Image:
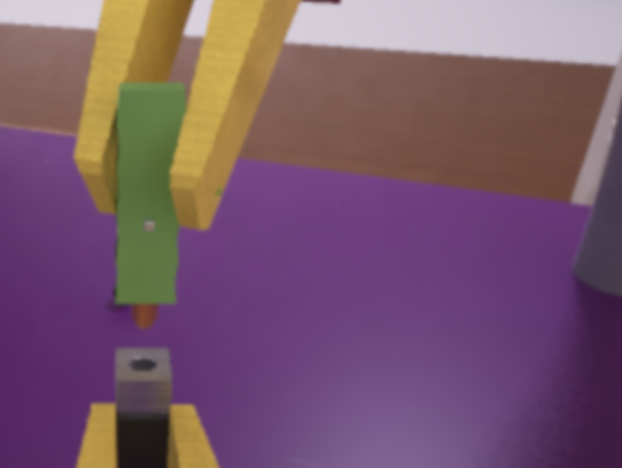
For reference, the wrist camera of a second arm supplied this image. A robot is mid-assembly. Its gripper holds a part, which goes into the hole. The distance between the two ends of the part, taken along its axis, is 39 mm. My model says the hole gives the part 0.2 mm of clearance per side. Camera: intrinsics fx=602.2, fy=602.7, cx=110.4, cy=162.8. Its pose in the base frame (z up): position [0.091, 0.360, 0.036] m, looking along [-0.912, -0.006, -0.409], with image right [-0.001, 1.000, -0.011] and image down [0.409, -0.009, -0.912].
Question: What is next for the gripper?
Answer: It's lined up and straight, so guide it straight in.
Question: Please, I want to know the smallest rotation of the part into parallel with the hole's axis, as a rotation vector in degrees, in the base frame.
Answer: [0, 0, 0]
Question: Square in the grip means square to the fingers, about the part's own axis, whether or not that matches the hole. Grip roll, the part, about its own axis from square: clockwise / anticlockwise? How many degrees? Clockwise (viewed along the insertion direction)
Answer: Hard to tell from this view: probably between 3 deg anticlockwise and 32 deg anticlockwise. I'd look again from closer, or from another side.
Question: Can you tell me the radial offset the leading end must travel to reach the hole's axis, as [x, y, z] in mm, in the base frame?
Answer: [0.1, 0.0, 0.0]
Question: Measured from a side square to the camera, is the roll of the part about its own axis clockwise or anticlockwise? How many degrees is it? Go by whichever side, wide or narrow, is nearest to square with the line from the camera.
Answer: Can't tell exactly from this view: somewhere between 14 deg clockwise and 15 deg anticlockwise. I'd look again from closer, or from another side.
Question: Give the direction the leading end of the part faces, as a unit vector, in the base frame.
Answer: [0.00, -0.01, -1.00]
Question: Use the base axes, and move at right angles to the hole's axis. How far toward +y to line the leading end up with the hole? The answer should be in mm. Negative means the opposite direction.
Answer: 0.0
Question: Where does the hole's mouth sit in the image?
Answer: [143, 364]
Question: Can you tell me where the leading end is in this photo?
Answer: [144, 325]
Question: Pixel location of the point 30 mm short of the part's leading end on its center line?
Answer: [149, 151]
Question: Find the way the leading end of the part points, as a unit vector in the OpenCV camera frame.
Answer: [0.00, 0.91, 0.41]
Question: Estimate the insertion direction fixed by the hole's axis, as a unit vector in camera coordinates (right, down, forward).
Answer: [0.00, 0.91, 0.41]
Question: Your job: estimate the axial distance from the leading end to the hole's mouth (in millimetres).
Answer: 7.7 mm
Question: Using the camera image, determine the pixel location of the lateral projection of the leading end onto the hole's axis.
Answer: [144, 326]
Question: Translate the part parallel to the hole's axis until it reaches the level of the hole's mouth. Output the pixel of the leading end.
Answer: [143, 363]
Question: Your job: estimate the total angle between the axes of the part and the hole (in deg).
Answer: 0 deg
